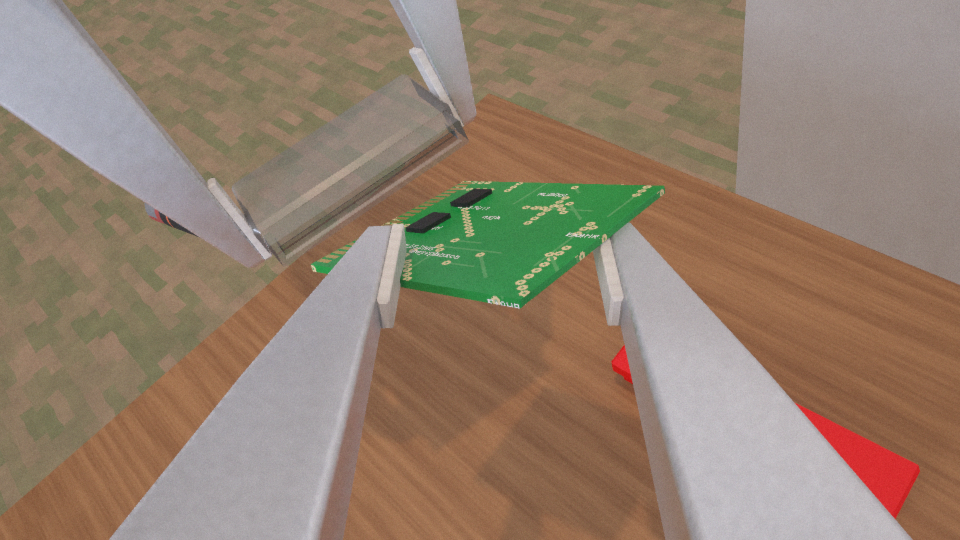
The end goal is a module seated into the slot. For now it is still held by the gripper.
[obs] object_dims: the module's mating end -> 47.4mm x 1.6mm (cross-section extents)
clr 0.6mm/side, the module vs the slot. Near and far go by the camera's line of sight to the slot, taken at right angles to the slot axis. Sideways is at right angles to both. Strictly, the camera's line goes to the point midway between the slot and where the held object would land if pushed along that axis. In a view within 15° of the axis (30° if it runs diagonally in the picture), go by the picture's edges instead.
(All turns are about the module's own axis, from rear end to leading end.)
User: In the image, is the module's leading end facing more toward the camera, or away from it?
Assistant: Away
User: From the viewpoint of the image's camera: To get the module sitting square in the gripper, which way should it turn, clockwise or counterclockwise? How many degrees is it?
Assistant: 17° clockwise
